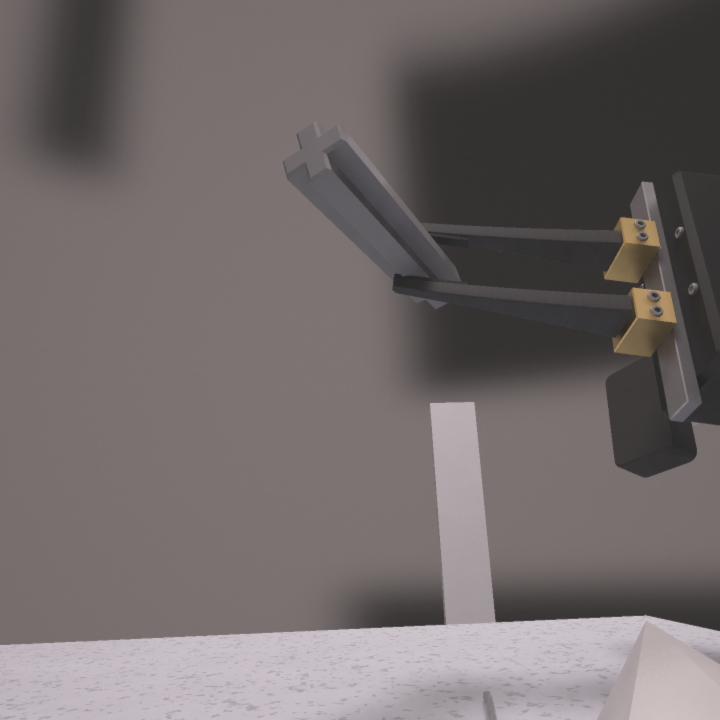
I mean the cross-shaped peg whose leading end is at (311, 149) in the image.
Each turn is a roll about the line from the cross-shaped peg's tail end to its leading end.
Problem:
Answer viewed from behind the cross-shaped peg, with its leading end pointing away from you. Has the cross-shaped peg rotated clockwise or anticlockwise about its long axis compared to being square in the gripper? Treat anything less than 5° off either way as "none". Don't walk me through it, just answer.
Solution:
Clockwise
